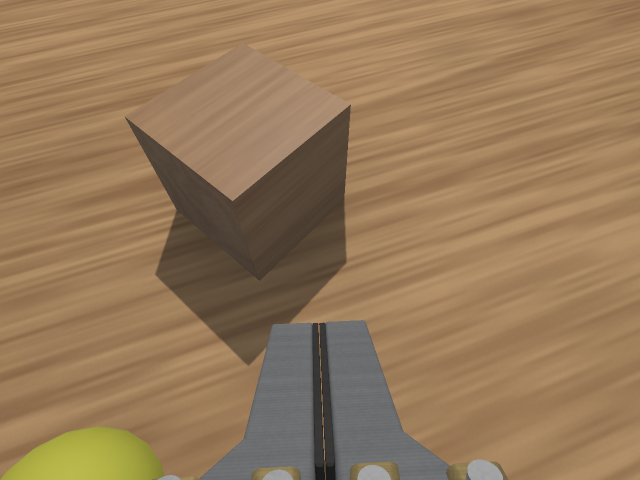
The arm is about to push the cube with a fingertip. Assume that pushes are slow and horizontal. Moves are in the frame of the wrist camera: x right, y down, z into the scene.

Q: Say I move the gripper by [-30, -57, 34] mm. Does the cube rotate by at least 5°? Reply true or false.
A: true

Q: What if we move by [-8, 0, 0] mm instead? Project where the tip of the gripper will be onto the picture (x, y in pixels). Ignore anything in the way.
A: [290, 357]

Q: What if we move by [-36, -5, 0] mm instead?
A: [176, 338]
